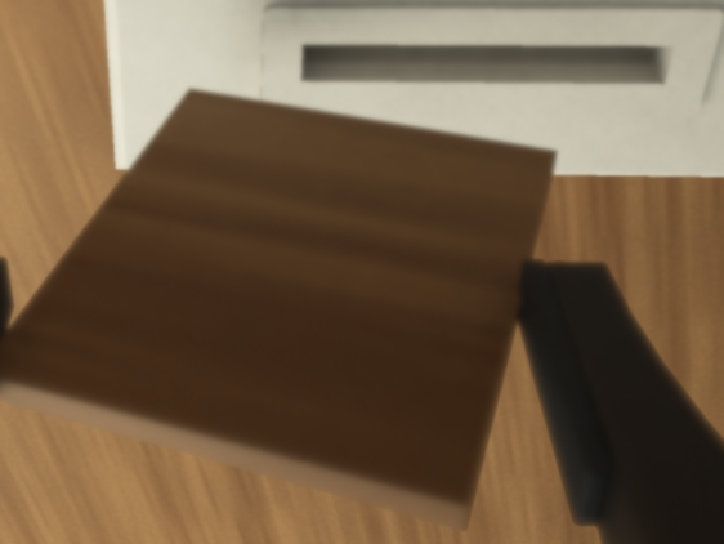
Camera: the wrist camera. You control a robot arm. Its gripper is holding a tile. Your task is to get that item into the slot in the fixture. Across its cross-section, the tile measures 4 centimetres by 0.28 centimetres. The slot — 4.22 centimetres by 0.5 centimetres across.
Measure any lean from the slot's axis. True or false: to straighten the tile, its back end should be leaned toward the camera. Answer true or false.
false
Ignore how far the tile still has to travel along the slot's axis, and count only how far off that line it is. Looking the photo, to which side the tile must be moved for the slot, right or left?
Right
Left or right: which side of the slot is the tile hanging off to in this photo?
left
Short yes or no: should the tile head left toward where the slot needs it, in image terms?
No
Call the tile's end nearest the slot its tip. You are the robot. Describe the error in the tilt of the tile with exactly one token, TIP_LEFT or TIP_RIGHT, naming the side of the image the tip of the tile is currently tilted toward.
TIP_RIGHT
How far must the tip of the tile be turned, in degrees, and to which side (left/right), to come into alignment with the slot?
17.6 degrees, left
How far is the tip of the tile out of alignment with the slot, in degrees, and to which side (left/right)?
17.6 degrees, right
